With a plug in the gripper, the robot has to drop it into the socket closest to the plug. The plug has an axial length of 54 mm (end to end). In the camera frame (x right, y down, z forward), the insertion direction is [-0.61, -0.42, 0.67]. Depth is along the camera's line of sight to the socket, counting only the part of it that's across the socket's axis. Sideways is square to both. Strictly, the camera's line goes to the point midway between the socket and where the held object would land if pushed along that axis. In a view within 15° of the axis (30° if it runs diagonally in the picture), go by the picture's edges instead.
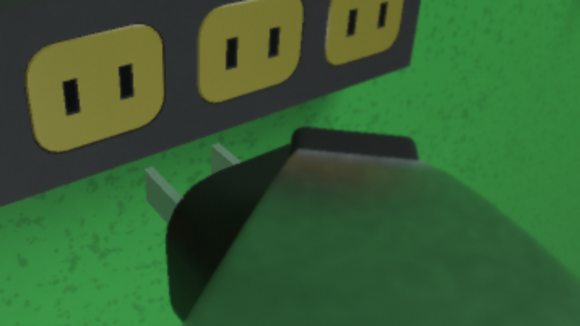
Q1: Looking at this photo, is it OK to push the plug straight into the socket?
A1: Yes. It's lined up and straight, so push it straight in.
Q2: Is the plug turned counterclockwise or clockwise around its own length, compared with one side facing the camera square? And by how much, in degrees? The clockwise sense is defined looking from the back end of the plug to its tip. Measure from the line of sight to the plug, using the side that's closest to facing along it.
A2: Clockwise, 34 degrees
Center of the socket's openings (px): (99, 89)
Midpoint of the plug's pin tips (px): (181, 170)
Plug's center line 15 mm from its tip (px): (233, 219)
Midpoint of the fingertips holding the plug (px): (329, 283)
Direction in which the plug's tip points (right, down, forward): [-0.61, -0.42, 0.67]
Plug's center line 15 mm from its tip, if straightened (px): (233, 219)
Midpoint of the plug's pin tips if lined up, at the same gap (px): (181, 172)
